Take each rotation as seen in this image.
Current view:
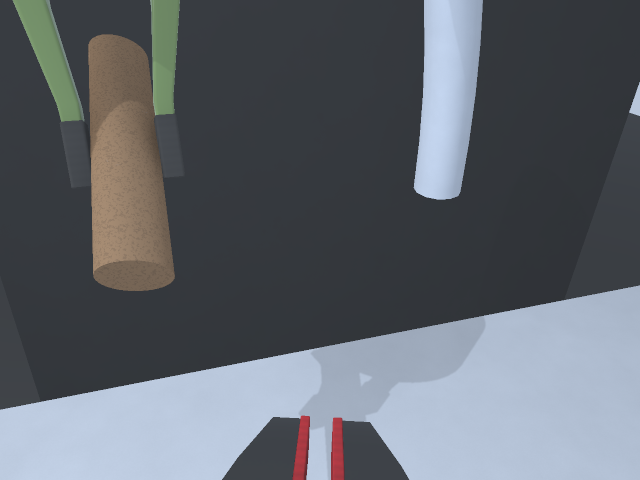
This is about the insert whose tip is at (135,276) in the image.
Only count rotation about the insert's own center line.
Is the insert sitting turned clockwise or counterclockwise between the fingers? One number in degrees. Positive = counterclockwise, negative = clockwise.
-27

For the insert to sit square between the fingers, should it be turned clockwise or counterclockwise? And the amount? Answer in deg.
Counterclockwise, 27°
